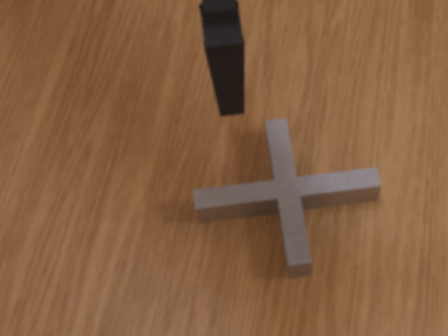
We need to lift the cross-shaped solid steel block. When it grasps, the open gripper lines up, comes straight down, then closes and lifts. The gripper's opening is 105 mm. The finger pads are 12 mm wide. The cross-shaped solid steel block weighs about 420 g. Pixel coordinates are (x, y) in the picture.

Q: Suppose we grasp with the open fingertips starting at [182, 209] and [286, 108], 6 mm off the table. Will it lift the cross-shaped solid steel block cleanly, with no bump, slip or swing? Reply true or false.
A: false
